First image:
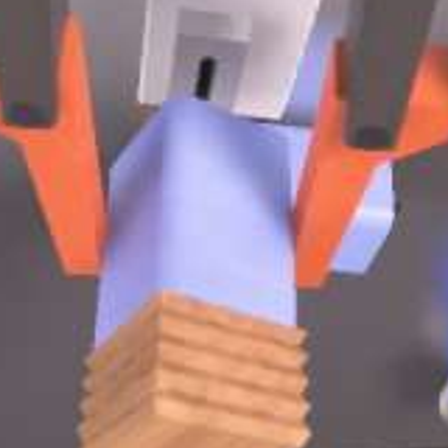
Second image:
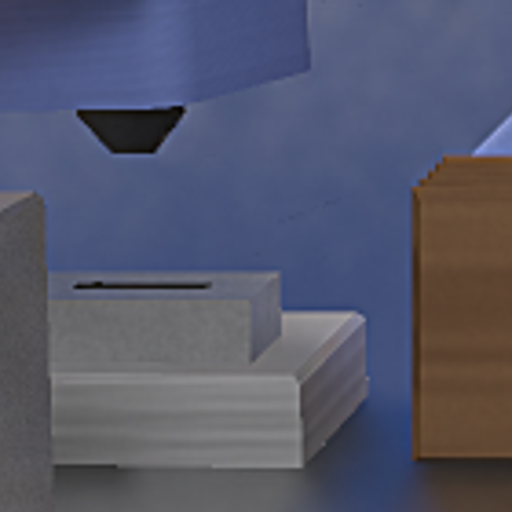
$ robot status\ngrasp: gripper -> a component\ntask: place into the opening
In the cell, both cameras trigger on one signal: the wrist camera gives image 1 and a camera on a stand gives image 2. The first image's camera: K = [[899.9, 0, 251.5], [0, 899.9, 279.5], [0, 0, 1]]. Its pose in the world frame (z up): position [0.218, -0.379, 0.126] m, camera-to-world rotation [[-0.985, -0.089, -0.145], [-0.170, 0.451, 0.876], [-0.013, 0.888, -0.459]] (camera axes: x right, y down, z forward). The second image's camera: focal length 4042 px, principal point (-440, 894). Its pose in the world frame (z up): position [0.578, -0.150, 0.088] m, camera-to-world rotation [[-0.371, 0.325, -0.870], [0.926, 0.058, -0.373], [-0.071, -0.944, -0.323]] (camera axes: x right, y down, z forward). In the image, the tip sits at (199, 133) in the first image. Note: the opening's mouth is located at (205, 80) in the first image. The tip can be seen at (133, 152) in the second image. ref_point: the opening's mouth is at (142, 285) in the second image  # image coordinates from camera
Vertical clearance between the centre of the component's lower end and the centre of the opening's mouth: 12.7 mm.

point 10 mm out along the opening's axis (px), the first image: (203, 123)
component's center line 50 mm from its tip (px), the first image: (191, 385)
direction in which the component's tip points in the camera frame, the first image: [0.00, -0.86, 0.51]
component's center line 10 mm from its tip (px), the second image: (125, 45)
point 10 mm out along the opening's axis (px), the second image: (140, 180)
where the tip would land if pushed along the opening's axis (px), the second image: (137, 286)
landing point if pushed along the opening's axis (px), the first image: (202, 78)
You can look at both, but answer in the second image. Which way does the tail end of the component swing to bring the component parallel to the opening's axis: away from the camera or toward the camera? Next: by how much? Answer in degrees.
toward, 1°
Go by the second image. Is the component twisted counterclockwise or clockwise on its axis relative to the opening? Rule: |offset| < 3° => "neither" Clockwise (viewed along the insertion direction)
clockwise
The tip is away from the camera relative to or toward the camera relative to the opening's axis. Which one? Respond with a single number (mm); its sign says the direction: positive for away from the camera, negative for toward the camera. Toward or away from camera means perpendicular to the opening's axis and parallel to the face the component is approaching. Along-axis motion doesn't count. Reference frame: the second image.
-0.4
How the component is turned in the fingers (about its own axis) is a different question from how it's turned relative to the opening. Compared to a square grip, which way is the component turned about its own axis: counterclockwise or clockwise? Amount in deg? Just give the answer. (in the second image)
clockwise, 27°
